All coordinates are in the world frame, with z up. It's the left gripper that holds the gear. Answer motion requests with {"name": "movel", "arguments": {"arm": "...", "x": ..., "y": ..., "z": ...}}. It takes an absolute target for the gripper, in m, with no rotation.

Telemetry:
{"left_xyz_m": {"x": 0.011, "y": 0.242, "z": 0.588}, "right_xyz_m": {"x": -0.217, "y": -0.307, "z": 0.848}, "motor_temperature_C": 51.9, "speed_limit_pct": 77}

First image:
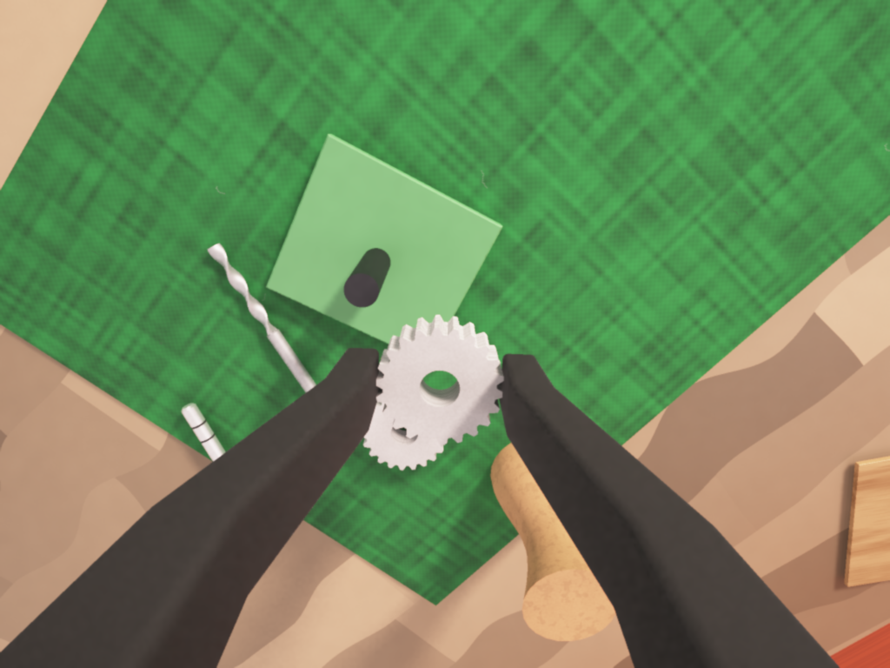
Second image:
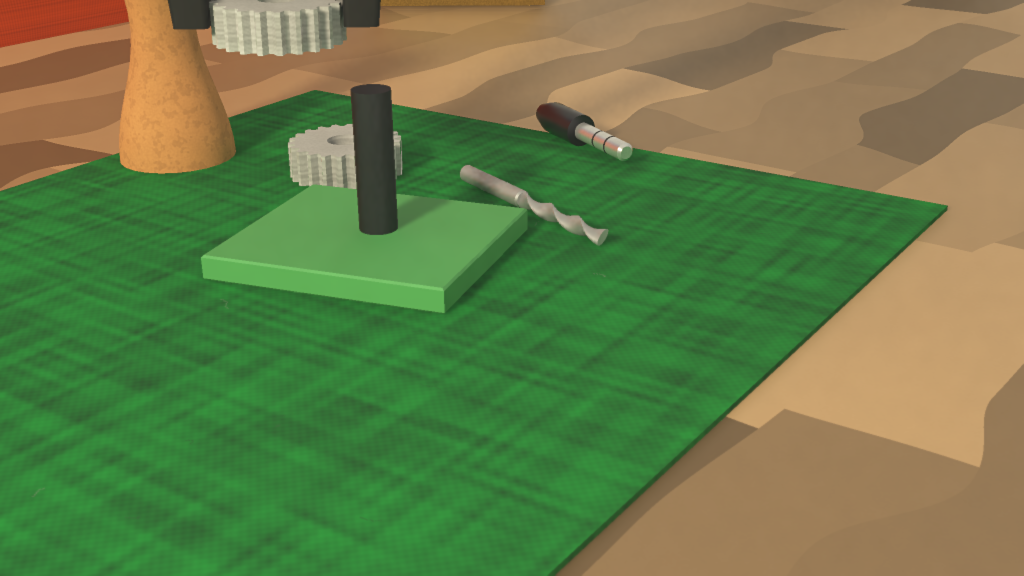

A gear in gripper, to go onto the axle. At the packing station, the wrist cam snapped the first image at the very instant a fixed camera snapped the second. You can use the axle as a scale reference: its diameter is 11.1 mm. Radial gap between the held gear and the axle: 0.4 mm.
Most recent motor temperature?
51.9 C

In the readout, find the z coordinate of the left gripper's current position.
0.588 m
